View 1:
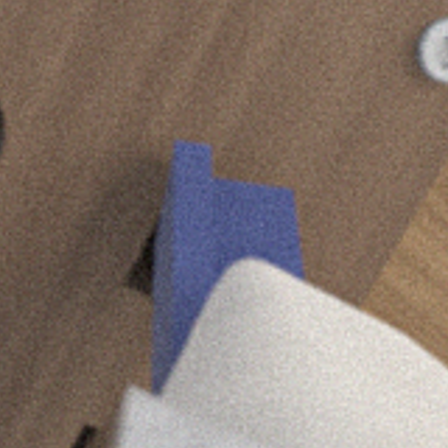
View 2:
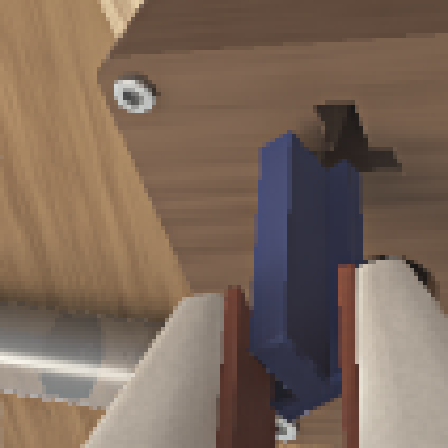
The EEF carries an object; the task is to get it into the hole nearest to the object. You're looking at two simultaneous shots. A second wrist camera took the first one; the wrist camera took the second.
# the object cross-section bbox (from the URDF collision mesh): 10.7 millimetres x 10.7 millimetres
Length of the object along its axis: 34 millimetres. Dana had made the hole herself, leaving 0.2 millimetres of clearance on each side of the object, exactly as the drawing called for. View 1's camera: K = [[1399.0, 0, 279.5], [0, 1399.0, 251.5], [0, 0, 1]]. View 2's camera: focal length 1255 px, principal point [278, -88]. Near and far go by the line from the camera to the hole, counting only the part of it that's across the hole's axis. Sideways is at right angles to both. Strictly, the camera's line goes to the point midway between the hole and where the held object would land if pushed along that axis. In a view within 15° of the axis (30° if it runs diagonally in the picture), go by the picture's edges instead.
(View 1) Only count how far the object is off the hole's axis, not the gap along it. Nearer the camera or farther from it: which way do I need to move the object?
Farther from it.

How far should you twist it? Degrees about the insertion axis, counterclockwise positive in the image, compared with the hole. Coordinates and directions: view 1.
-20

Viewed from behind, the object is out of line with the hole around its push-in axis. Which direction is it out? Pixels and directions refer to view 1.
Counterclockwise

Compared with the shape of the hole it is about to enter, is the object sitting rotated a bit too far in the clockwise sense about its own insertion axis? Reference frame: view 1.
No

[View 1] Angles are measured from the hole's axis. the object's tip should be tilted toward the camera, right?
no

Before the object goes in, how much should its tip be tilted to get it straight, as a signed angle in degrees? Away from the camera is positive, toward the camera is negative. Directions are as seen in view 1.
+10°

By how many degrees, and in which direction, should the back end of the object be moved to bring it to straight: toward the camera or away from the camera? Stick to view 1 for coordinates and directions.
10°, toward the camera

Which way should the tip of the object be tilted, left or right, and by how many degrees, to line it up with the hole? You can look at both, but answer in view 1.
Left, 12 degrees

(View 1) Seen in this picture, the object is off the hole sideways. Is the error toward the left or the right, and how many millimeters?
Toward the right, 3.7 mm
